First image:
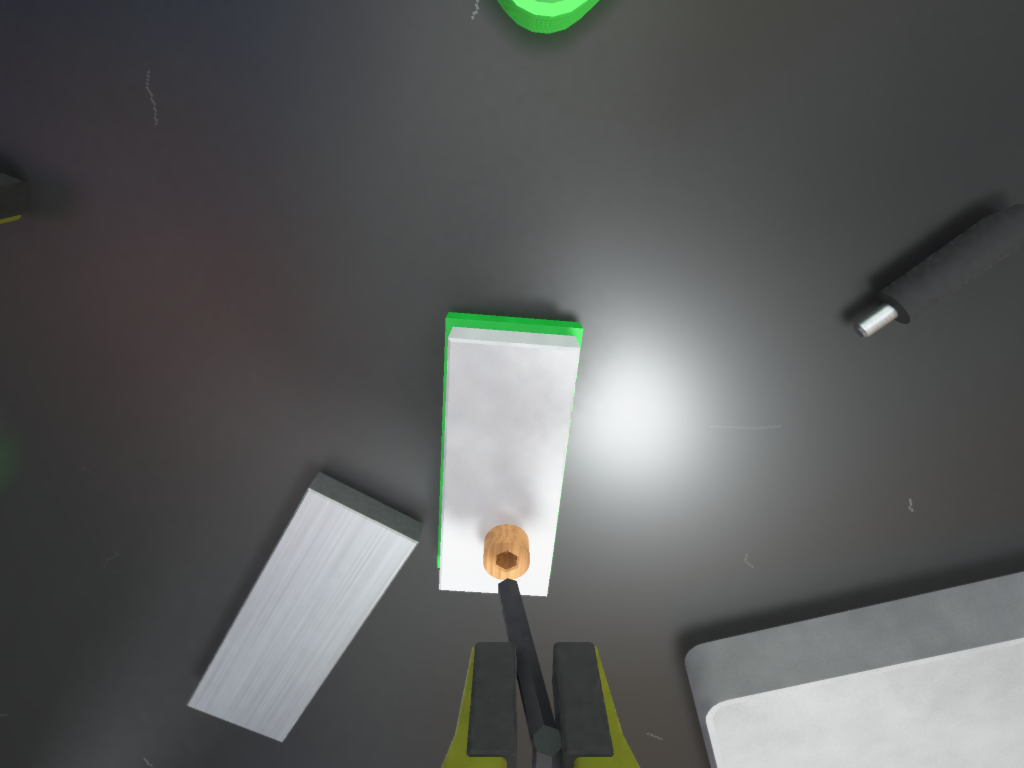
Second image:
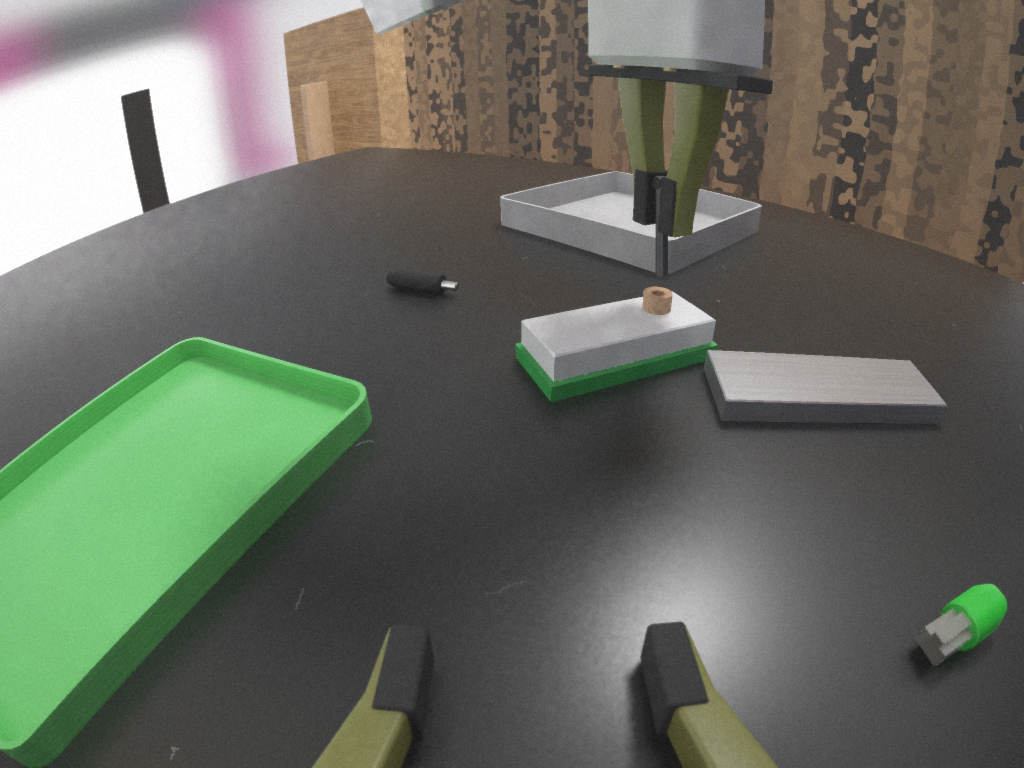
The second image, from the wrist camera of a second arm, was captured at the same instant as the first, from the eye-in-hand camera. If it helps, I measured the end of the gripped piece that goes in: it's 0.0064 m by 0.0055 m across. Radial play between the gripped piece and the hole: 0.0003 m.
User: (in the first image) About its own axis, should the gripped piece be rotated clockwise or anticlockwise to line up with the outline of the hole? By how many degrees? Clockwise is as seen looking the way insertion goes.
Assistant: clockwise, 5°

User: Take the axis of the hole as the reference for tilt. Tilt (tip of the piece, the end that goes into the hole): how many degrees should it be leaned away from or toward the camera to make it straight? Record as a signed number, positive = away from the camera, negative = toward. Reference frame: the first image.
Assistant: 3°

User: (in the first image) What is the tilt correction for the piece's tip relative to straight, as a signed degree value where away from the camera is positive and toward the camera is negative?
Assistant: +3°

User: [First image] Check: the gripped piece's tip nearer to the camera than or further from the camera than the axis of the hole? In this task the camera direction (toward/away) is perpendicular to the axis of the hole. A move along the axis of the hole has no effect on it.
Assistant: further

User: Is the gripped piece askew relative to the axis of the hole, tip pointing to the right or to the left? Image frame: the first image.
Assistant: left

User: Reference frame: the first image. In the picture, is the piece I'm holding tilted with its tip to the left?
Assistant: Yes
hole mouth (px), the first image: [506, 561]
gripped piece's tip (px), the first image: [507, 585]
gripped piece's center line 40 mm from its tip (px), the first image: [541, 727]
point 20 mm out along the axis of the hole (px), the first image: [505, 613]
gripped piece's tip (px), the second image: [661, 276]
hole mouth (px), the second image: [658, 292]
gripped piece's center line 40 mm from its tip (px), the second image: [661, 192]
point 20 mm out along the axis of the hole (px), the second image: [662, 253]
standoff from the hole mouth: 8 mm
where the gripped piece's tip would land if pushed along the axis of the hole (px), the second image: [660, 291]
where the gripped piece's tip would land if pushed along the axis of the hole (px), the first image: [507, 565]

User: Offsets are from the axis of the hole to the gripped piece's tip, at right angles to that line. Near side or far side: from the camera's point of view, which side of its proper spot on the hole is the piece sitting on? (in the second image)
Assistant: Far side
